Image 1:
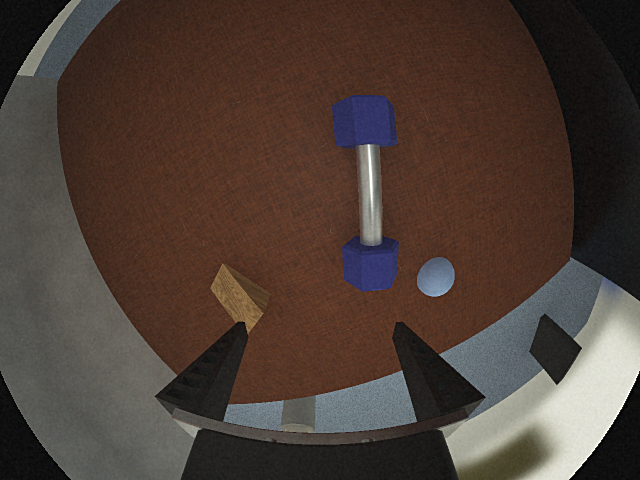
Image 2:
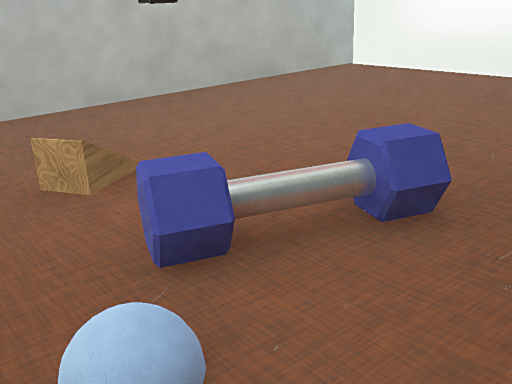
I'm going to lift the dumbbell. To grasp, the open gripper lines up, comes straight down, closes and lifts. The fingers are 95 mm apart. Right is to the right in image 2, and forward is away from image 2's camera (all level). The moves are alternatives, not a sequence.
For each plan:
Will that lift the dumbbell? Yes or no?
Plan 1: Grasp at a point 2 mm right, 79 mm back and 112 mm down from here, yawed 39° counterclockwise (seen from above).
No
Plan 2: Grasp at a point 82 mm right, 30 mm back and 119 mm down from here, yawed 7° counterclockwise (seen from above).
Yes
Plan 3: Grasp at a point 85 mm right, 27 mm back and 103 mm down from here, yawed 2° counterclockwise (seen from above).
No
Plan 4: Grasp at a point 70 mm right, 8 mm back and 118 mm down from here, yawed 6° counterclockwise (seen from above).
Yes
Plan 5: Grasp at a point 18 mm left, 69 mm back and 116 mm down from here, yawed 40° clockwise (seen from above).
No
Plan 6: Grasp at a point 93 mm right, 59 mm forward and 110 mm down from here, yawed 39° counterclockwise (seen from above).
No
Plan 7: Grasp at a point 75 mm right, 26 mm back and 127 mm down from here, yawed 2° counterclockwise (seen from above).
Yes
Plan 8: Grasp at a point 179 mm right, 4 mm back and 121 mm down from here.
No
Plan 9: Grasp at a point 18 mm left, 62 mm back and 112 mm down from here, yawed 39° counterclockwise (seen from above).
No
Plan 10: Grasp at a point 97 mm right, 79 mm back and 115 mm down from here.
No
